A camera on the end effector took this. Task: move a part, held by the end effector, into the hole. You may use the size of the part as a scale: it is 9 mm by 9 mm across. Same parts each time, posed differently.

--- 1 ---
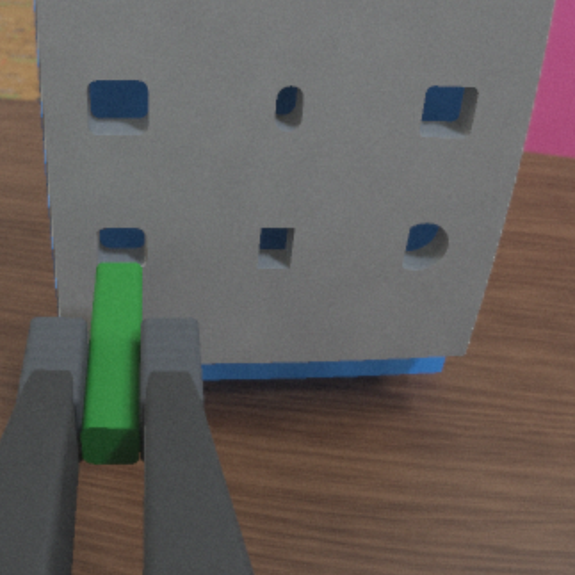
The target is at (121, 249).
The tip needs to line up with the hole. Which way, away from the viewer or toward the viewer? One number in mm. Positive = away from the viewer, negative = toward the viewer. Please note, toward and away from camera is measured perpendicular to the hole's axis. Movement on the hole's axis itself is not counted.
0.0
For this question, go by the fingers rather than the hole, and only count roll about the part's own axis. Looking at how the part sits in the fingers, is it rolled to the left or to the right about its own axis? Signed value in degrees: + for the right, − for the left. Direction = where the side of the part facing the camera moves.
0.0

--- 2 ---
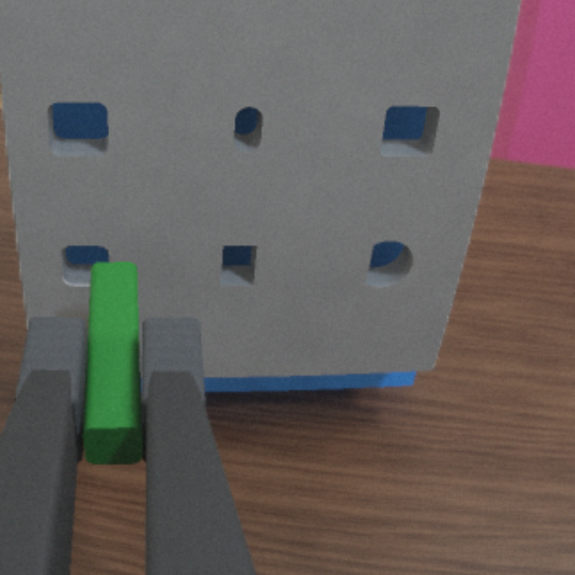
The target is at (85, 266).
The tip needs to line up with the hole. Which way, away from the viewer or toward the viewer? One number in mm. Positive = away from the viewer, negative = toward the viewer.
5.0
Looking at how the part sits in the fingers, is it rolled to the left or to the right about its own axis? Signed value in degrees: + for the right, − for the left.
0.0

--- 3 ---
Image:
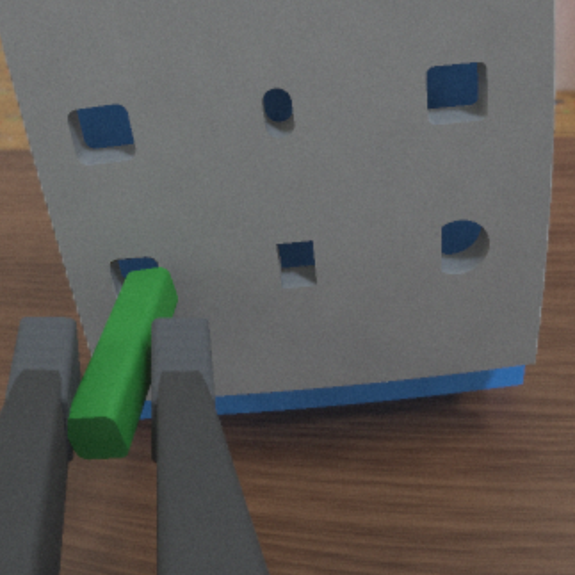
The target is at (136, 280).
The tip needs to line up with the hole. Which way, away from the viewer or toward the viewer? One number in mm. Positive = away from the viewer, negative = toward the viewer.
1.2
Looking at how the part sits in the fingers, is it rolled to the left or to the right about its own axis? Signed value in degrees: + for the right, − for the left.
-17.4

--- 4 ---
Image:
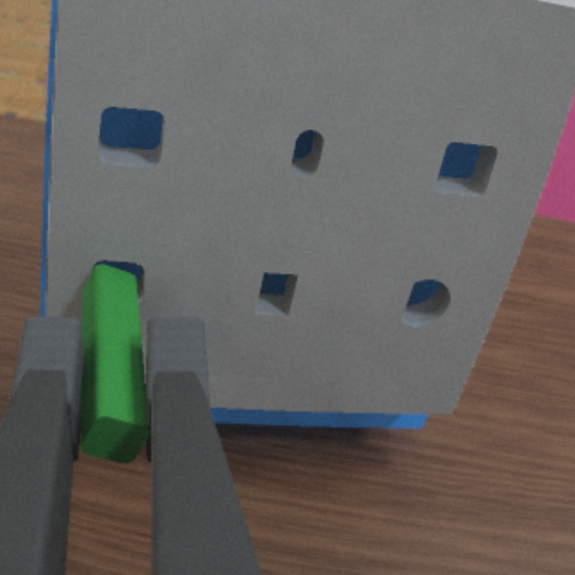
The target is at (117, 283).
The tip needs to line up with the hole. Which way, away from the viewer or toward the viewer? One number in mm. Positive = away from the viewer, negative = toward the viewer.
0.0
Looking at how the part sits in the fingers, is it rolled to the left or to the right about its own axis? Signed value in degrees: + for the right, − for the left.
24.4

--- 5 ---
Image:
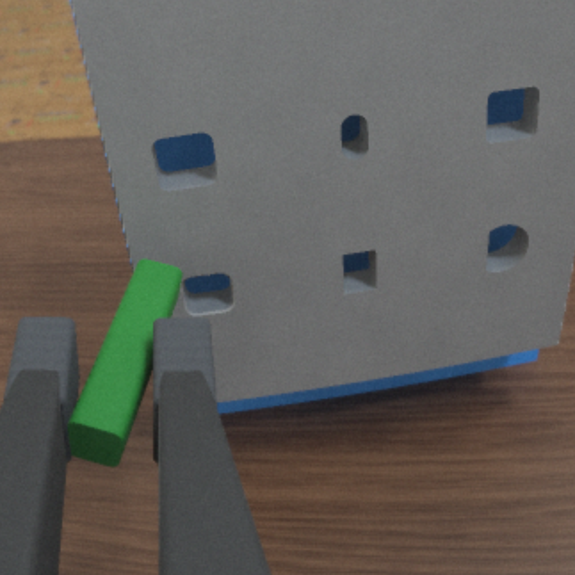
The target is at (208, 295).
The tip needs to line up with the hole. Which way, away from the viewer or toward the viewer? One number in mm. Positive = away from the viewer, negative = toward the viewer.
9.6
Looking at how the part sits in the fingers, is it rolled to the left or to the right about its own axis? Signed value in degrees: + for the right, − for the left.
6.7

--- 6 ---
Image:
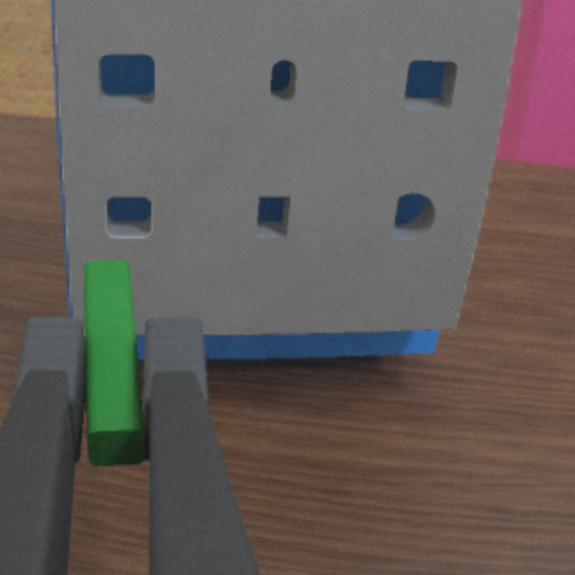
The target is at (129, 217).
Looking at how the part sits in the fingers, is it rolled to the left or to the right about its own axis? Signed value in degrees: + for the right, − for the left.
0.2

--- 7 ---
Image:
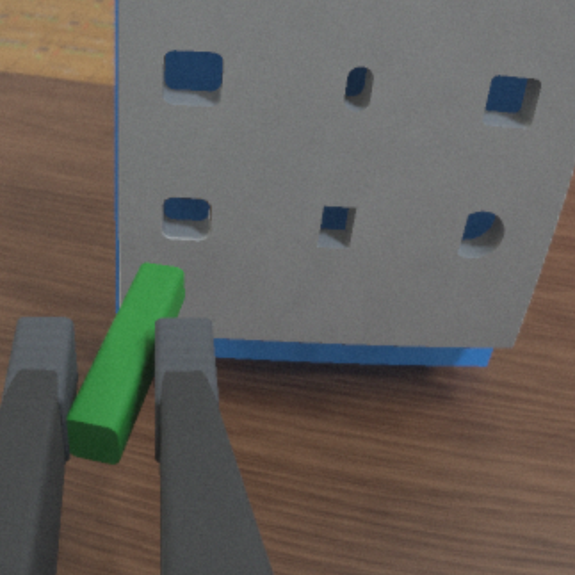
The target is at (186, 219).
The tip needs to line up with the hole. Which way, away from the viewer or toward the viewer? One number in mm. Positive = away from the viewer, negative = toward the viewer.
-3.7
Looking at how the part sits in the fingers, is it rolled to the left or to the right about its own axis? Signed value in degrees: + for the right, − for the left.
-1.7

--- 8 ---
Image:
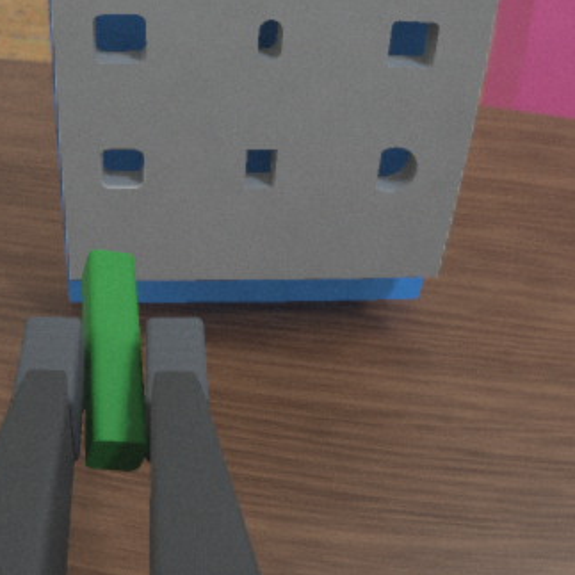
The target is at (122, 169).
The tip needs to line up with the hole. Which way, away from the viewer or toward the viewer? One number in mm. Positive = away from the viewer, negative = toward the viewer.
-0.4
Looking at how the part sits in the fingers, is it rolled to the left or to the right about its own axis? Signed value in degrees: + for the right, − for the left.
14.8
